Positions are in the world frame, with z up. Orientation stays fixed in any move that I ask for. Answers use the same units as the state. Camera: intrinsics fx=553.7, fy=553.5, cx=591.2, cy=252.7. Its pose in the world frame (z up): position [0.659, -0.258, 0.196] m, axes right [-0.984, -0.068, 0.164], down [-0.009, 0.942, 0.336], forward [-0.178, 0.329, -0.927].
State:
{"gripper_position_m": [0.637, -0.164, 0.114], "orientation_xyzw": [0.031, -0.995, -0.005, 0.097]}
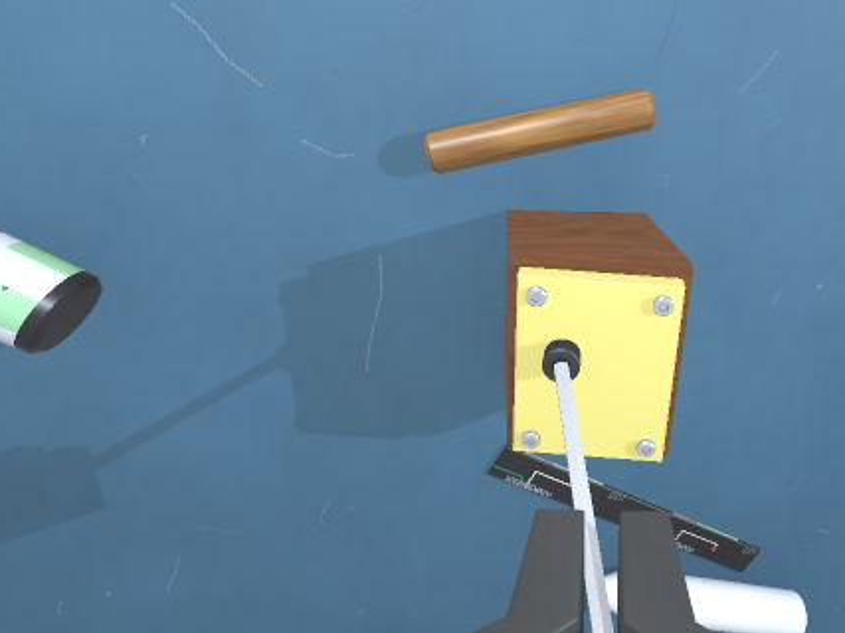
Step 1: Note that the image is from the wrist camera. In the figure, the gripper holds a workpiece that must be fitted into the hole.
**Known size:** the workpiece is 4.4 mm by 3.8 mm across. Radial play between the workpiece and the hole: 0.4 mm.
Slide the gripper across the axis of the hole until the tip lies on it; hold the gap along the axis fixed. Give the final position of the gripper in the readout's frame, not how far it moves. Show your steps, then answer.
Now at [0.637, -0.164, 0.114]
Move by [0.000, 0.001, 0.000]
x: 0.637 + 0.000 = 0.637
y: -0.164 + 0.001 = -0.163
z: 0.114 + 0.000 = 0.114
Answer: [0.637, -0.163, 0.114]
